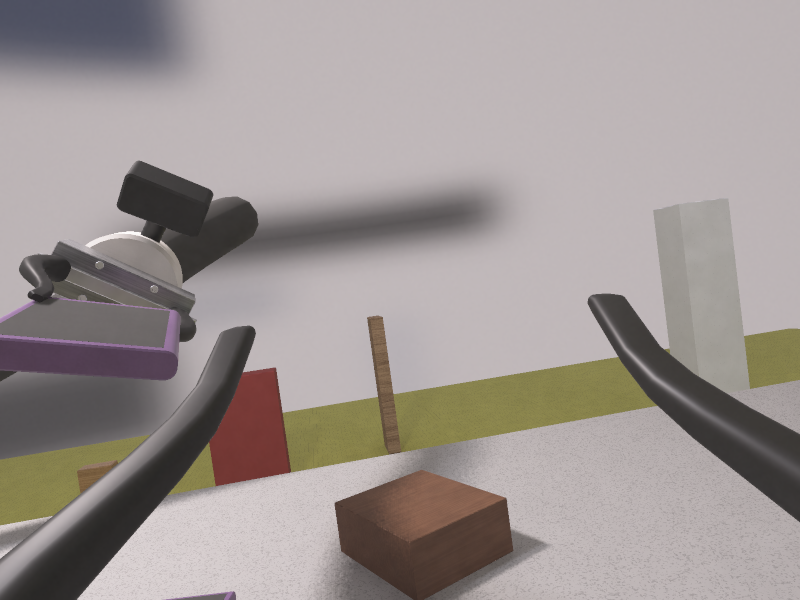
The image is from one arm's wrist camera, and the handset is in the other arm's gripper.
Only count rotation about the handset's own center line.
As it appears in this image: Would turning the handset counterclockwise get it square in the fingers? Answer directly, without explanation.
no
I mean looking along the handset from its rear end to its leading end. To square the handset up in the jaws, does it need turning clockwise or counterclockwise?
counterclockwise
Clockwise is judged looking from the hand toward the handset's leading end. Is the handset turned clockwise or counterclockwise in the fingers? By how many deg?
clockwise, 18°
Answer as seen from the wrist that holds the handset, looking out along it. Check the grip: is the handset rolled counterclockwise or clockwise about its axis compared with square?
clockwise
